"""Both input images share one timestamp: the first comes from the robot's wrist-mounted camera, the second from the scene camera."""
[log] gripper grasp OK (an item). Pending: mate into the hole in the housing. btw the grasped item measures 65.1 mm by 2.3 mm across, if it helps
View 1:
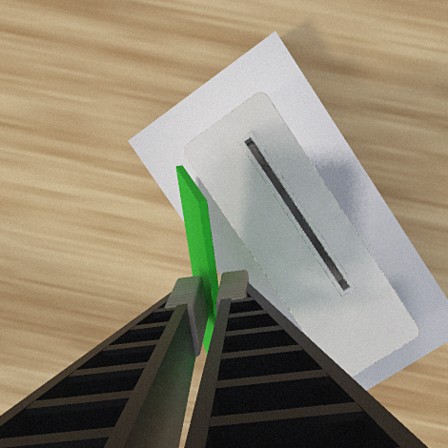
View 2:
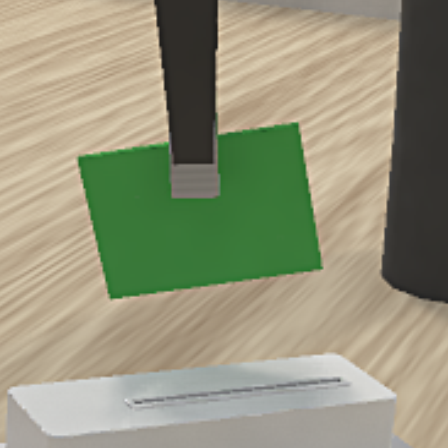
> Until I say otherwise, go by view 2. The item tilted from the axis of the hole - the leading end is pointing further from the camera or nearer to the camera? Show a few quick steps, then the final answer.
If it were straight, the item would be seen about 72° from end-on
It's seen about 60° from end-on
Its rear end leans 72 - 60 = 12° nearer to the camera, so its leading end points further from the camera
Final answer: further
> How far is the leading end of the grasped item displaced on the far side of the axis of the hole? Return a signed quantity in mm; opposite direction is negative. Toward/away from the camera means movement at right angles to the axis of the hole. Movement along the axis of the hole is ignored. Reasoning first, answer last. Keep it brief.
Leading end at (215, 283), hole at (240, 389)
Gap along the axis ≈ 18.7 mm
Pushed straight in, it lands at (211, 341)
Its miss has a component of 45.9 px further from the camera
Scale that way ≈ 1.22 px/mm
Offset = 45.9 / 1.22 = 37.6 mm
Final answer: 37.6
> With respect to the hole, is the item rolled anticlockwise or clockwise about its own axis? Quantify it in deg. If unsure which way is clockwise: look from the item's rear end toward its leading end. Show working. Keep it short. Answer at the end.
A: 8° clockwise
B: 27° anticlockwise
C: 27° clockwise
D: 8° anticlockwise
Across its leading end, its midline runs from (111, 298) to (320, 268)
Matched to the hole, that would run from (120, 321) to (307, 246)
So it's rolled about 27° clockwise
Final answer: C
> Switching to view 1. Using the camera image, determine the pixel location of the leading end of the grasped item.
(193, 259)
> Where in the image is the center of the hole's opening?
(297, 215)
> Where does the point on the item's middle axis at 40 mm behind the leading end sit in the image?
(213, 305)
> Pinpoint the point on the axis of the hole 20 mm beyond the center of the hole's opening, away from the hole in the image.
(301, 219)
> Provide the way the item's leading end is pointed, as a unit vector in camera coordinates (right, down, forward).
[-0.17, -0.38, 0.91]
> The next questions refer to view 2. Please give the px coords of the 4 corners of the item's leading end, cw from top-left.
(112, 296), (320, 266), (321, 270), (111, 299)
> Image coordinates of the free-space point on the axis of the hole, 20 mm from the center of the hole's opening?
(245, 323)
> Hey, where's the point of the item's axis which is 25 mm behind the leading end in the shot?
(201, 211)
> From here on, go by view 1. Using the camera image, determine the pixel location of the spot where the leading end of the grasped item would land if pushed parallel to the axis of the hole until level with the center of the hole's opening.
(198, 253)
